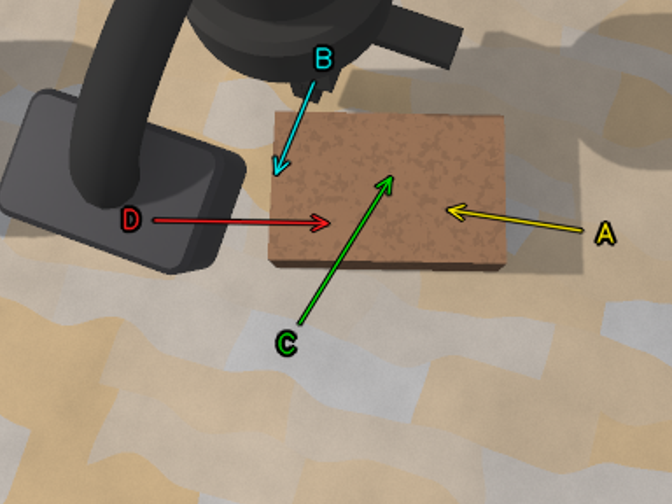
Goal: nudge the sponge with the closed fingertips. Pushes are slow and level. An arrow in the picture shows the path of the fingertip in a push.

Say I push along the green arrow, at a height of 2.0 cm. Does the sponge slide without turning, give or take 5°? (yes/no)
no
